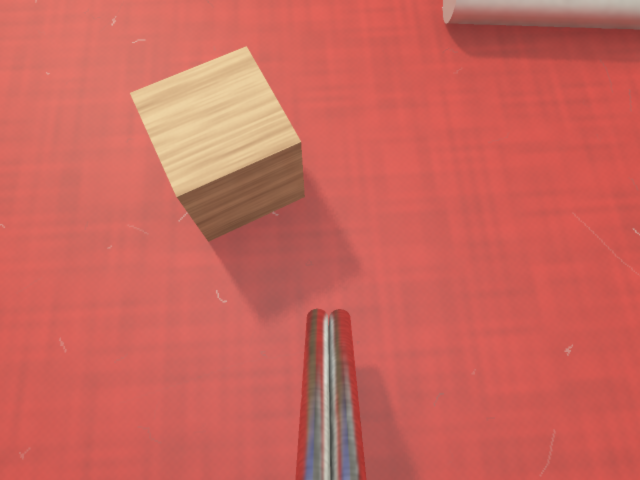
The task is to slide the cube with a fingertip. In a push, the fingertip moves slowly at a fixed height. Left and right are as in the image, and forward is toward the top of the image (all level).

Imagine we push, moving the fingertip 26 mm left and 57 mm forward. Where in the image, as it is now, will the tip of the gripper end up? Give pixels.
(249, 170)

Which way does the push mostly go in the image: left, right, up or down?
up

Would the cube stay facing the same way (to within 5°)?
No.
